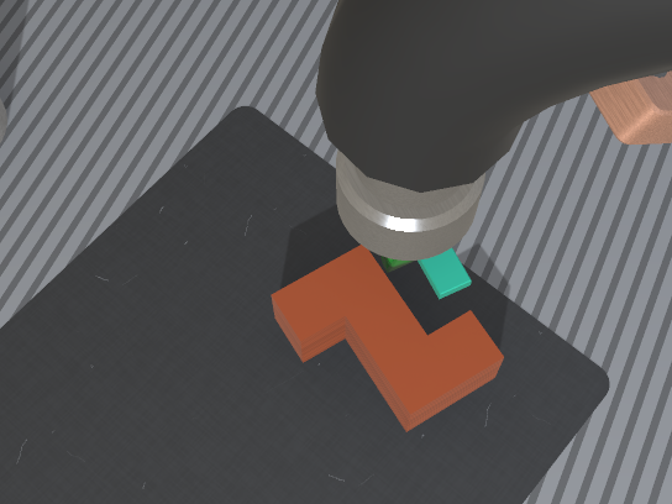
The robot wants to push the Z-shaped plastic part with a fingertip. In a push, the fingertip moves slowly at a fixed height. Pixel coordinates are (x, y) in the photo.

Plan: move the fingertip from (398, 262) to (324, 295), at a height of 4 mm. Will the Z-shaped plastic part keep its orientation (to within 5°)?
No.
